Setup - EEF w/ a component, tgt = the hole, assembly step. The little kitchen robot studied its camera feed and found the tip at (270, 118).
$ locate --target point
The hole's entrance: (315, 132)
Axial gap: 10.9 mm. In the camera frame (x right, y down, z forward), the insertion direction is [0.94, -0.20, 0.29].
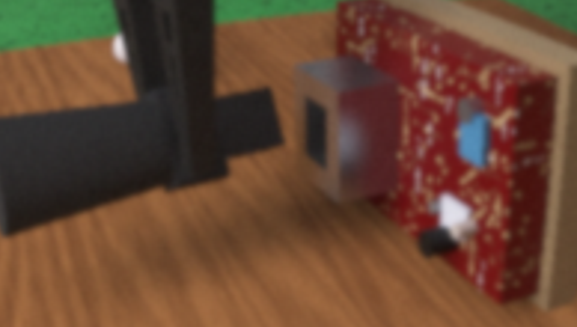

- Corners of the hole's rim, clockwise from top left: (304, 94), (326, 108), (327, 171), (305, 155)
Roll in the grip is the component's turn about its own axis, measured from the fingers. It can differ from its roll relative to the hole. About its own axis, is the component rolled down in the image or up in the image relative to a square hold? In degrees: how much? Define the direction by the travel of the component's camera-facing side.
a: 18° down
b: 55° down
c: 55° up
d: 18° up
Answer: d
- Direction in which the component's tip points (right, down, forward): [0.90, -0.22, 0.37]
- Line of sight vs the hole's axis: 65°
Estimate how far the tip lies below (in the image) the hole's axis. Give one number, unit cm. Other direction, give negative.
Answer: -0.5
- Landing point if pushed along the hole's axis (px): (312, 110)
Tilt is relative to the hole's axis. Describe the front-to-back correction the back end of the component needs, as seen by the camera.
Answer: Leaning away from the camera
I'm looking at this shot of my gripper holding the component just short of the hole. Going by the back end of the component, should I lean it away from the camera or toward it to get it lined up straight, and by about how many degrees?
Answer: Away from the camera, 5°
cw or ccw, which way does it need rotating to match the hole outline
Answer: cw
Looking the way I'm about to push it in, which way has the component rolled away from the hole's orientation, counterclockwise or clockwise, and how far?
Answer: Counterclockwise, 28°.
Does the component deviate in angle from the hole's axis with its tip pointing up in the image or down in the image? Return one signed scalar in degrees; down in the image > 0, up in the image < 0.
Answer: -1
